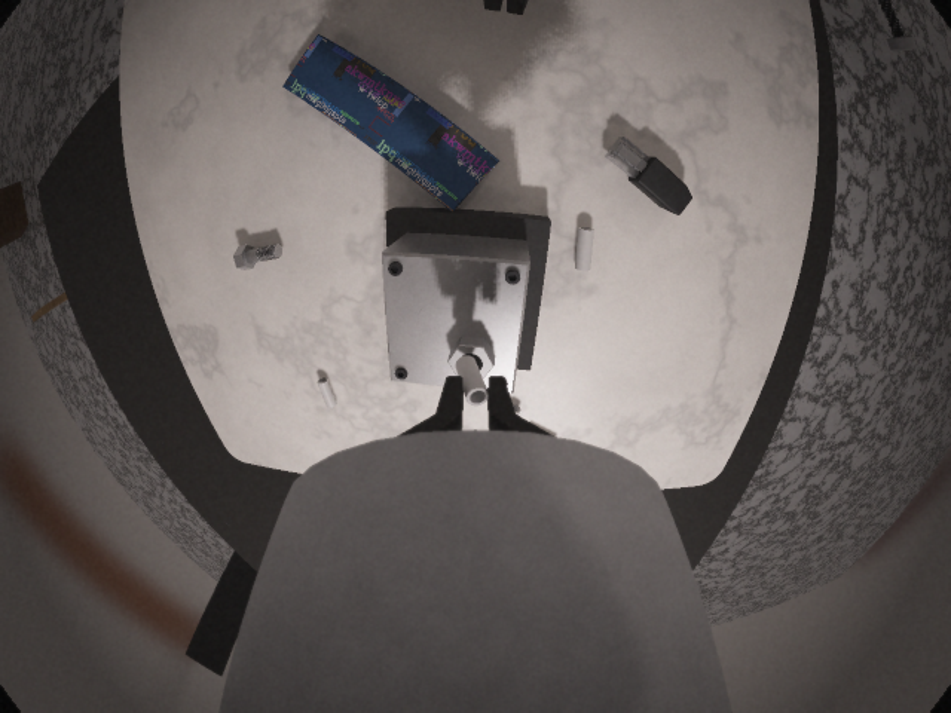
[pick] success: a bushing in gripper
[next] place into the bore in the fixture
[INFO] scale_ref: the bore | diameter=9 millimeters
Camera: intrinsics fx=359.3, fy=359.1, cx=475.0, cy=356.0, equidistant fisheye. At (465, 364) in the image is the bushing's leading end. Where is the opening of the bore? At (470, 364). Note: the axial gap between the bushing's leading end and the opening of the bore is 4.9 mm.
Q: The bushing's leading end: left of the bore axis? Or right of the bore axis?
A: Left
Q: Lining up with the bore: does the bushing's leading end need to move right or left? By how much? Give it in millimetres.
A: Right, 1.7 mm
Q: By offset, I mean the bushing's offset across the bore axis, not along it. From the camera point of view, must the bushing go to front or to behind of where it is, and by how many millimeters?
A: To behind, 2.5 mm
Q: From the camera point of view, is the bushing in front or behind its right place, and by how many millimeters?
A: In front, 2.5 mm
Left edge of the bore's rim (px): (458, 361)
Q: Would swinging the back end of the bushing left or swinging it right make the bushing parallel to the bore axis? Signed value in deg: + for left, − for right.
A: 18
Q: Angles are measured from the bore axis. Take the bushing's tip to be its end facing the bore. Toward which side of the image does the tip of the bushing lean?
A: Left
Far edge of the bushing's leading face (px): (464, 373)
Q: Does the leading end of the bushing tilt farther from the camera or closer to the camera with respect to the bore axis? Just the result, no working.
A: Farther
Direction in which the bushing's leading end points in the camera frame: [-0.22, -0.50, 0.84]
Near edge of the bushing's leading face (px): (467, 355)
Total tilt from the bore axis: 18°
